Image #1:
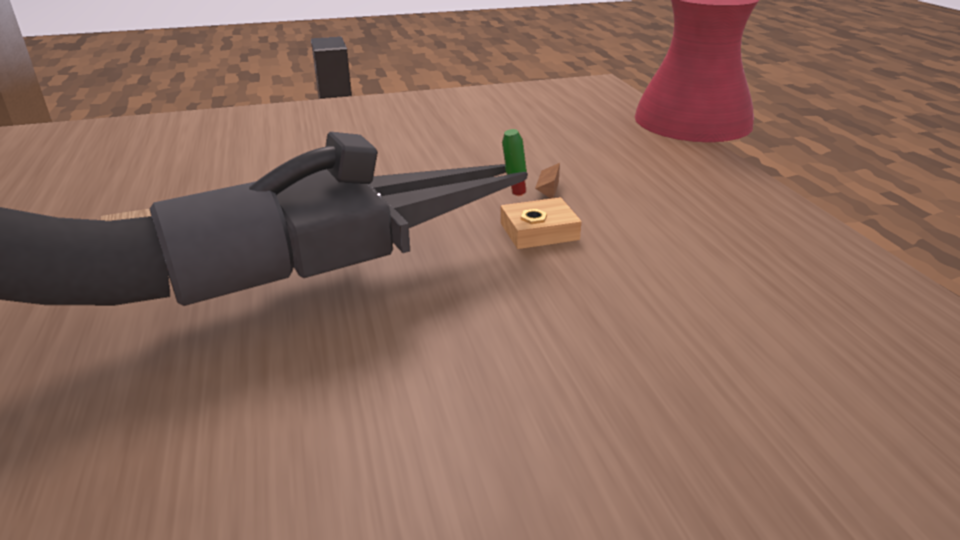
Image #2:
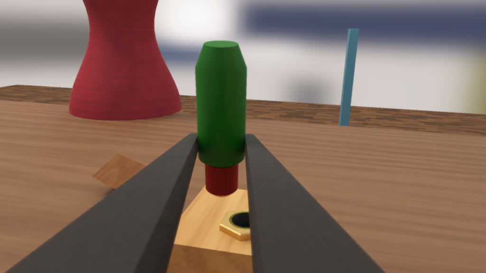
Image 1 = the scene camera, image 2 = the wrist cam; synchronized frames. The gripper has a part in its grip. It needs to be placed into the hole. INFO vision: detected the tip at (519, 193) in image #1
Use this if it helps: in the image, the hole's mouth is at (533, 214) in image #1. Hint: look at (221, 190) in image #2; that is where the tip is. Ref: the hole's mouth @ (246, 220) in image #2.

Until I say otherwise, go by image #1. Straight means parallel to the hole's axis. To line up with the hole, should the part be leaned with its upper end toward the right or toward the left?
Its upper end should be leaned toward the right.

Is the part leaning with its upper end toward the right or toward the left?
Its upper end is leaning toward the left.

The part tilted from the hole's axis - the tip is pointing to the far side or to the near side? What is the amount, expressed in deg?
far side, 5°

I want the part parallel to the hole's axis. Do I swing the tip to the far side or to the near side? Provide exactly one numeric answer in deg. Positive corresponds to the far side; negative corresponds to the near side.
-5

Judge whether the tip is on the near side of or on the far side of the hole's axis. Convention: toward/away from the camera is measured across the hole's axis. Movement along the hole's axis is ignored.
far side

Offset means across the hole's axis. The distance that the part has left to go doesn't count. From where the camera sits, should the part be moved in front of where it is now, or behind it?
in front

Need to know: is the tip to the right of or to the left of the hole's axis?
left
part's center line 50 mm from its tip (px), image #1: (511, 133)
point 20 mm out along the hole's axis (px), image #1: (534, 190)
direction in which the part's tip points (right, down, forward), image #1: [0.15, 0.80, 0.58]
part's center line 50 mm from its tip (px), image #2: (221, 46)
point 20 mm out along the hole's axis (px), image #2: (248, 171)
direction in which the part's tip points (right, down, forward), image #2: [-0.02, 0.90, 0.43]
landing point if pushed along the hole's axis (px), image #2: (221, 230)
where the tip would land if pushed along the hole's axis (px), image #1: (518, 212)
